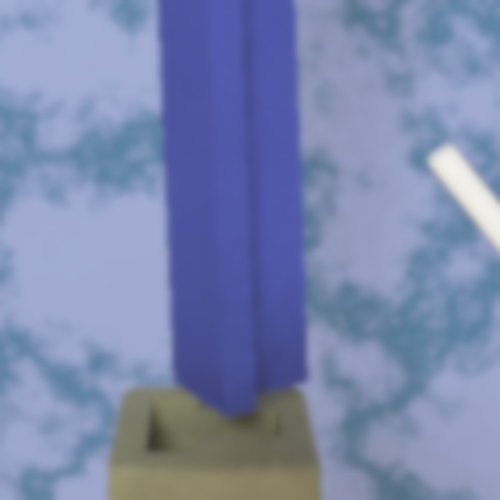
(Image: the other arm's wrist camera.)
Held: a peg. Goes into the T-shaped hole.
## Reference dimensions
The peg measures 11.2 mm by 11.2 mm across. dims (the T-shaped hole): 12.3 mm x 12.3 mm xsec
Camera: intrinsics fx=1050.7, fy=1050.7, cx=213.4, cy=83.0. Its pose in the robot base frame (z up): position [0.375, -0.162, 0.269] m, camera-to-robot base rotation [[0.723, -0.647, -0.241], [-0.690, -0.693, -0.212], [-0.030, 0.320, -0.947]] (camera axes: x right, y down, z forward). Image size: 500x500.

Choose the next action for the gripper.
Tilt the peg's back end 2 degrees right, pivoting on its tip. Turn it 27 degrees clockwise, as seen from its back end. Move the peg 3.3 mm left and 3.4 mm towards the camera. Then push it straight in.

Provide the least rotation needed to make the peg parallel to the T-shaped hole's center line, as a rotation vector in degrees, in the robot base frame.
[1, -2, -2]

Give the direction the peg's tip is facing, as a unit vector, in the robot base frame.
[-0.63, -0.73, 0.26]

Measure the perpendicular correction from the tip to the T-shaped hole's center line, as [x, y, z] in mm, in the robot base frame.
[-1.9, 2.8, 3.3]

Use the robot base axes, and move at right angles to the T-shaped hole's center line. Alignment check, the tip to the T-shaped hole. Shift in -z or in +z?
+z
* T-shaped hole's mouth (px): (213, 423)
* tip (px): (248, 386)
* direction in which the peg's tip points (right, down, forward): [0.04, 1.00, 0.06]
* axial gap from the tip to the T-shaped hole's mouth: 2.3 mm
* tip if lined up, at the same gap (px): (213, 400)
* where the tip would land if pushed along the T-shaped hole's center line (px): (248, 409)
